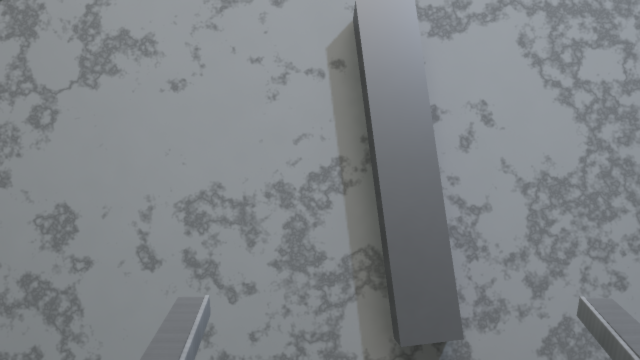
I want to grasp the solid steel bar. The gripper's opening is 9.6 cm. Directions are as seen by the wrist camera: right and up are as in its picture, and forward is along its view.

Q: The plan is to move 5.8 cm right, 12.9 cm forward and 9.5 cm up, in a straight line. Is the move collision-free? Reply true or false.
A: false

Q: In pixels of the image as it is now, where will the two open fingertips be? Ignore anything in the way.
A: (379, 53) and (574, 54)

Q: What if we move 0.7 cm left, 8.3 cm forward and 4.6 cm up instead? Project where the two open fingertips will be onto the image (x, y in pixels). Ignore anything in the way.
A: (232, 148) and (465, 149)

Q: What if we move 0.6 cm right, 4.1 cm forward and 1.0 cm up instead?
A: (251, 246) and (537, 246)
